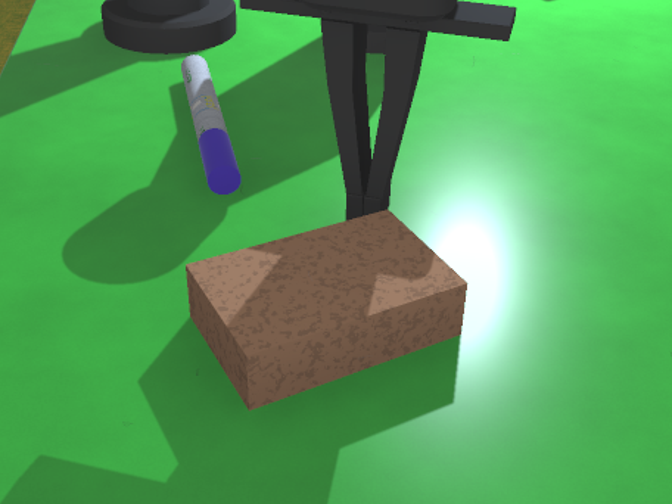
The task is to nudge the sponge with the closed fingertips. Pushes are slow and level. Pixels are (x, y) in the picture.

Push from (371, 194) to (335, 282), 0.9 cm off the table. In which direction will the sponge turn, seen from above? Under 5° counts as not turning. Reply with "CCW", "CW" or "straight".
CW
